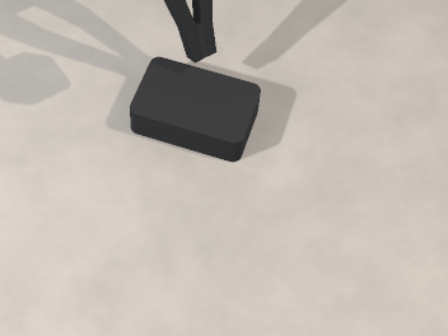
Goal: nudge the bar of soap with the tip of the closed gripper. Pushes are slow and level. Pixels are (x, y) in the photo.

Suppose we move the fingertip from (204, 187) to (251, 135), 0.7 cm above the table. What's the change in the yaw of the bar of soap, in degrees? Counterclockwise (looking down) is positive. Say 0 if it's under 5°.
35
